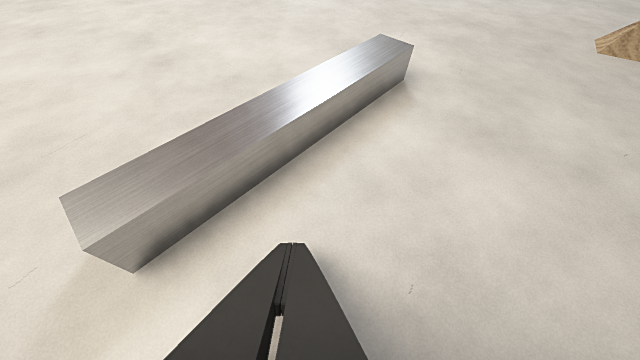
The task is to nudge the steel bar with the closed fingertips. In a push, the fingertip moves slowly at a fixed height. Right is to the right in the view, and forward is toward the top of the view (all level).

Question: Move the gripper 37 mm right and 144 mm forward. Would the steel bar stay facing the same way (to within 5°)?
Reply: No

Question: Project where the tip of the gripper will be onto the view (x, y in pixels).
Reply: (352, 67)

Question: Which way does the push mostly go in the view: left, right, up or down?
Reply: up

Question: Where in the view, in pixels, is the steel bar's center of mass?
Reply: (294, 116)
